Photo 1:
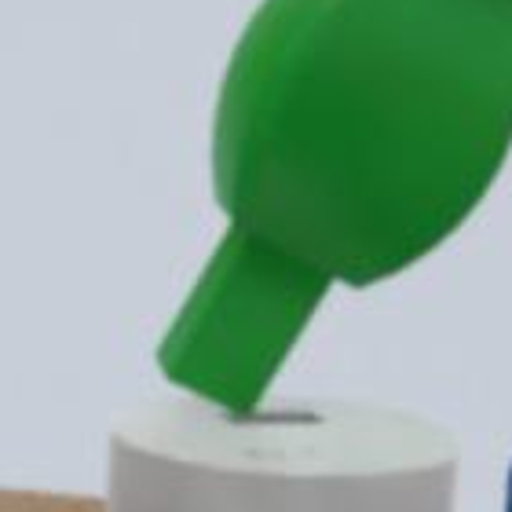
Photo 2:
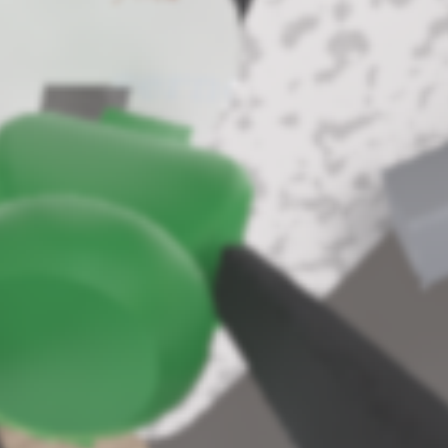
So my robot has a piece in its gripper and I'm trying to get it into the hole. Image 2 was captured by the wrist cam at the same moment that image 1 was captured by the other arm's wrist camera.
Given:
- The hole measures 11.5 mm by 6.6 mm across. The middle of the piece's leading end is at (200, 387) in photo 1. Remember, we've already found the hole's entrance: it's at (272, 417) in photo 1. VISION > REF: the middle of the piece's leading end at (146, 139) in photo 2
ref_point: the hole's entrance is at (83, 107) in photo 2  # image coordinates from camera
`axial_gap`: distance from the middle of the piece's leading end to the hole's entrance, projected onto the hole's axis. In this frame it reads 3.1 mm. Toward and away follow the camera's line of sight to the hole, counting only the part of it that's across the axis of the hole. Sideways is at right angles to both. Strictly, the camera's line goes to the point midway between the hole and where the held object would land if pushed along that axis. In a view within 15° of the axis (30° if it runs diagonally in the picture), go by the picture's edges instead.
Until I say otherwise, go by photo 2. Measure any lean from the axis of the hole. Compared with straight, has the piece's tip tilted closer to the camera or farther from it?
Farther from the camera.

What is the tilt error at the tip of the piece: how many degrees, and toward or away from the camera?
26.5° away from the camera

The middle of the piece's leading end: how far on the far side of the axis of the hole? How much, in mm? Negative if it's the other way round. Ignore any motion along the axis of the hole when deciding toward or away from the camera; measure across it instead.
+6.3

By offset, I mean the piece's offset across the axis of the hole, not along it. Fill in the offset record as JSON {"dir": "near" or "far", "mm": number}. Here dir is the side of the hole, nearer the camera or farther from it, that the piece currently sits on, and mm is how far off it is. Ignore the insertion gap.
{"dir": "far", "mm": 6.3}

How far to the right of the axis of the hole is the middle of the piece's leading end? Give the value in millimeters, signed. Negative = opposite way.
+5.3

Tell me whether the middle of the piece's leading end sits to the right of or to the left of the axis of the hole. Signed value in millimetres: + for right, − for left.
+5.3

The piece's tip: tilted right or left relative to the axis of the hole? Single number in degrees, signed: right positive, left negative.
+12.2

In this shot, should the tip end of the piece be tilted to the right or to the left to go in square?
It should be tilted to the left.

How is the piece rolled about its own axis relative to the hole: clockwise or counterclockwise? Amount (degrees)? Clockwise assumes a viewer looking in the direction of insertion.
1.8 degrees clockwise

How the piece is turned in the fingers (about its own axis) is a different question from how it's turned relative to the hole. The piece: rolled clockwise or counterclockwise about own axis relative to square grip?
Clockwise

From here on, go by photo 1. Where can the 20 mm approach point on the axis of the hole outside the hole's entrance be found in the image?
(279, 237)

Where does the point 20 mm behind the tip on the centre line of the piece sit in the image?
(292, 234)

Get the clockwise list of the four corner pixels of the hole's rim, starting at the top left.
(214, 412), (307, 410), (330, 422), (235, 425)

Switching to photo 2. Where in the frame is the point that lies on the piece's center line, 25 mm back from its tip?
(122, 194)

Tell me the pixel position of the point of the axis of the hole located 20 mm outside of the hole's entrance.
(125, 199)

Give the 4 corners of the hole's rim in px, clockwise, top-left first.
(43, 83), (131, 85), (123, 131), (35, 129)

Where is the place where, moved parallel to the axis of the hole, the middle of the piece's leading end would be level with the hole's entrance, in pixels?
(139, 126)

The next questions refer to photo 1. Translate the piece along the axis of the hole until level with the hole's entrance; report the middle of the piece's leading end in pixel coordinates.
(199, 414)

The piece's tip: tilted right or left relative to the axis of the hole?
Left

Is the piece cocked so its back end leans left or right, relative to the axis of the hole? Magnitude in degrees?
28.4 degrees right
